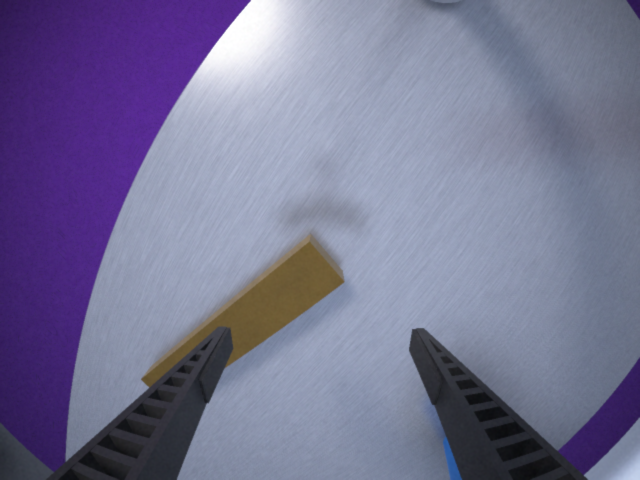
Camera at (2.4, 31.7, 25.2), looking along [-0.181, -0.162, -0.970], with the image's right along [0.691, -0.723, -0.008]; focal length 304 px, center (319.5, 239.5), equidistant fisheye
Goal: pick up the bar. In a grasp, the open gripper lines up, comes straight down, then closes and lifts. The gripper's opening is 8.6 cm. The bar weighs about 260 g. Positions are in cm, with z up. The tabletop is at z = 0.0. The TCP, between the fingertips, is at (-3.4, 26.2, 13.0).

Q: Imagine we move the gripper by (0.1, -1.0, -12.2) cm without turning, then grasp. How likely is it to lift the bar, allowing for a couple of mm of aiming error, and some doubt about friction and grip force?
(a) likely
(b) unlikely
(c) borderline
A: b

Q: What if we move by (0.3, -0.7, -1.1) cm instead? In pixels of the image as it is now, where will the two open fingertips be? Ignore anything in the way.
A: (250, 332) and (416, 332)

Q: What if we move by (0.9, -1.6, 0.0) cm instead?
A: (269, 348) and (442, 344)

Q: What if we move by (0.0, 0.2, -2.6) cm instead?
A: (241, 311) and (396, 312)

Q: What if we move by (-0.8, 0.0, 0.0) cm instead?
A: (222, 347) and (397, 350)
